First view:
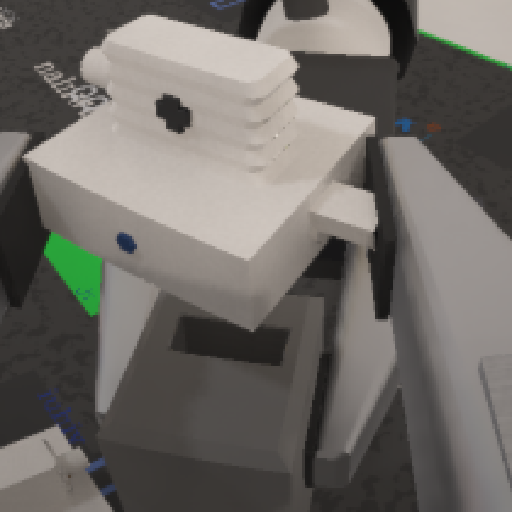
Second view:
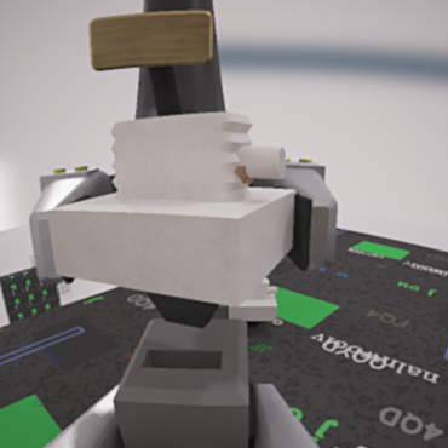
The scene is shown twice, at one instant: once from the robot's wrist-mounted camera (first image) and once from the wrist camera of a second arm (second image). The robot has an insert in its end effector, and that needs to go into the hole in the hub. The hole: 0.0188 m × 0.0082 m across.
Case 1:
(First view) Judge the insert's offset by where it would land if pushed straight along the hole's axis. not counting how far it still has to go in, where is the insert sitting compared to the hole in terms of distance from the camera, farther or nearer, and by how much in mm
farther, 4.0 mm
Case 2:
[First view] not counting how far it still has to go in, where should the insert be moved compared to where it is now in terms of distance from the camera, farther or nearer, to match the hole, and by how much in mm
nearer, 4.0 mm
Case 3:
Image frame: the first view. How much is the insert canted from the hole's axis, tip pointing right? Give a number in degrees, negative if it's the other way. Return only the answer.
0
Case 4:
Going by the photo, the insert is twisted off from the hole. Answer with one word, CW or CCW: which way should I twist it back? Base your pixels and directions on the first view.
CCW
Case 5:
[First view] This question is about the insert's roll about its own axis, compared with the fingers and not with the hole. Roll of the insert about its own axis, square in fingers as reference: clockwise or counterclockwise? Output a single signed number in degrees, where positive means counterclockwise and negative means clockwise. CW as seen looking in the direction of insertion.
-30
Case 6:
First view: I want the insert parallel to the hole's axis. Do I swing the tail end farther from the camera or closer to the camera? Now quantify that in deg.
0 degrees
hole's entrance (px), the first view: [229, 339]
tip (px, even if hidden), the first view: [215, 276]
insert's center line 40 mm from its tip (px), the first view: [195, 60]
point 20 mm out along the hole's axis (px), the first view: [220, 256]
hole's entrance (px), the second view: [182, 358]
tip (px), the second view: [187, 321]
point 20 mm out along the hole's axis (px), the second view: [176, 281]
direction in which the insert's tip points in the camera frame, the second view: [0.00, 0.93, 0.36]
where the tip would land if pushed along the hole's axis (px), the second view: [190, 366]
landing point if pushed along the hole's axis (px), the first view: [220, 323]
